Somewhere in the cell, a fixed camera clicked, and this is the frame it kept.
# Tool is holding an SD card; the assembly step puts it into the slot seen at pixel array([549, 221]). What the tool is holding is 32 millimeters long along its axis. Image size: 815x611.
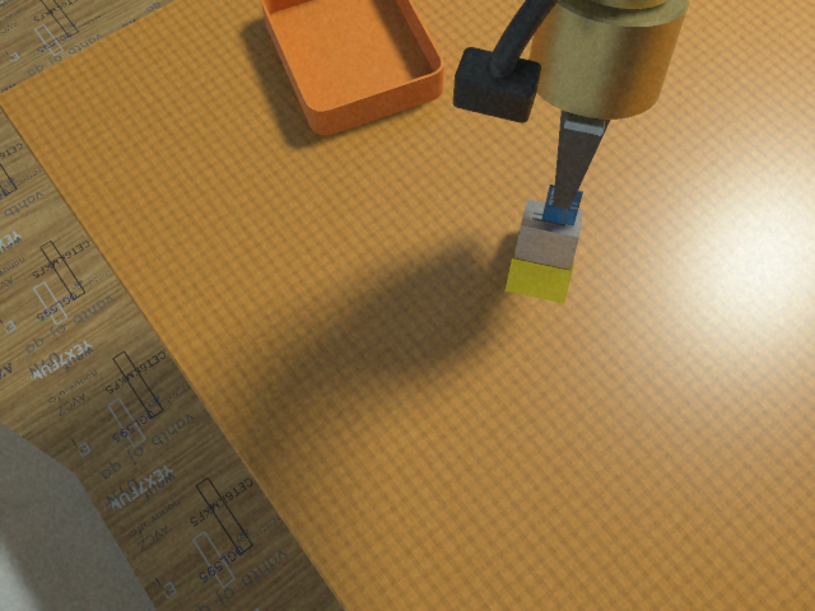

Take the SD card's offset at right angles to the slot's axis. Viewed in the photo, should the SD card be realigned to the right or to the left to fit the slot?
Left
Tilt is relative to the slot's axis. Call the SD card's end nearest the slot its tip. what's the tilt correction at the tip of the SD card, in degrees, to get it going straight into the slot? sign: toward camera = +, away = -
+7°
